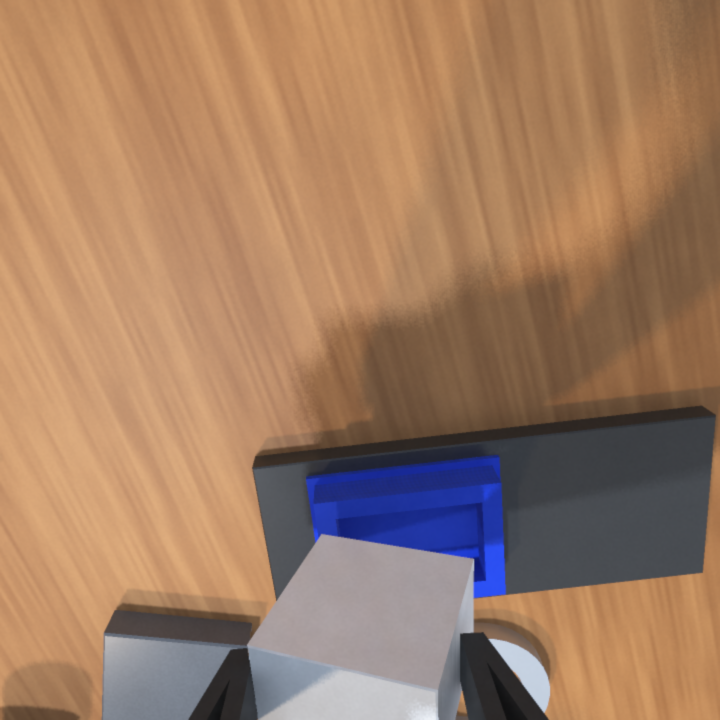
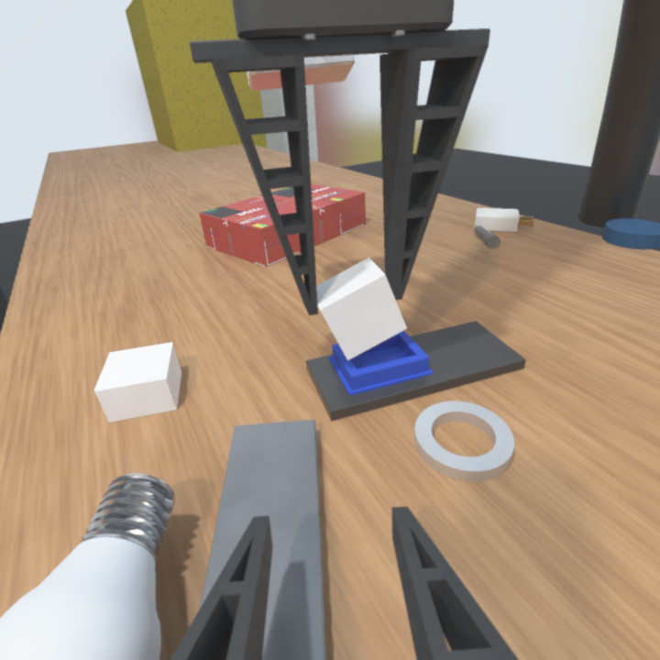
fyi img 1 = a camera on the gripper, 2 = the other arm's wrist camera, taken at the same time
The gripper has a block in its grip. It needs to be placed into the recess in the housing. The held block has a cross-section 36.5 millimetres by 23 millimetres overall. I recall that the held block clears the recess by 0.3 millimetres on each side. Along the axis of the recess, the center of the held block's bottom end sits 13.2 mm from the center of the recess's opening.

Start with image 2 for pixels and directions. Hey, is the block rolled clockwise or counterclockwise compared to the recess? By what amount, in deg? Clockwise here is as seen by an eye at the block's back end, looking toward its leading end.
Clockwise, 3°
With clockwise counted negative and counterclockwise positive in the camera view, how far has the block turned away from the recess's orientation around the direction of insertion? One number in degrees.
-3°
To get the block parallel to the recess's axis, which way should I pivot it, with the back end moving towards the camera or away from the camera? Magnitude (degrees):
Away, 9°
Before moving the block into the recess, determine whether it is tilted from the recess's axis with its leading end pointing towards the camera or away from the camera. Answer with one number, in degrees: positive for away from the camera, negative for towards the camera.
9
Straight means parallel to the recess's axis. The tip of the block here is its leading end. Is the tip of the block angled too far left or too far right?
Too far right
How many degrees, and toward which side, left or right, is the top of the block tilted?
20 degrees, left
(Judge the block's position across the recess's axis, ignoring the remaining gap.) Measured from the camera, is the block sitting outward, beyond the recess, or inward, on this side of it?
Inward
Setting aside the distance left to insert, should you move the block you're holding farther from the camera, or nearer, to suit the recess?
Farther
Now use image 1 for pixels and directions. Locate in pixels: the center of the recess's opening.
[412, 550]
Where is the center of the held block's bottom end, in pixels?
[396, 586]
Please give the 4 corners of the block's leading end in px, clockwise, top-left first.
[322, 533], [474, 558], [473, 640], [328, 610]
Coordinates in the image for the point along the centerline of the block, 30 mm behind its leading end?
[354, 685]
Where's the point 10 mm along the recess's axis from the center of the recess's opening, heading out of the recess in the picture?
[417, 575]
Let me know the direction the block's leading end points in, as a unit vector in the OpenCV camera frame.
[0.33, -0.33, 0.88]
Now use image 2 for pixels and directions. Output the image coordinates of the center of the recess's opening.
[379, 351]
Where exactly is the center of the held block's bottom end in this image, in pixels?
[370, 333]
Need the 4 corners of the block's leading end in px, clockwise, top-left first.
[336, 338], [390, 309], [407, 328], [348, 360]
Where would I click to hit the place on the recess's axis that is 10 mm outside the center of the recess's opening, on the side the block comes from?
[379, 336]
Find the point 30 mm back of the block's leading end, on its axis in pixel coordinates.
[350, 293]
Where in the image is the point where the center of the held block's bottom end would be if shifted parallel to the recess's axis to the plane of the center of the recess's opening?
[370, 353]
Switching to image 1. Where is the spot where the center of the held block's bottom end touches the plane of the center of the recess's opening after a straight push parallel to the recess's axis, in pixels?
[391, 552]
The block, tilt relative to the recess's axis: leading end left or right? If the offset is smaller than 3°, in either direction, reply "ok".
Right
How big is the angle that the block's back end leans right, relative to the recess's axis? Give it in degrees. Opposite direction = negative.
-21
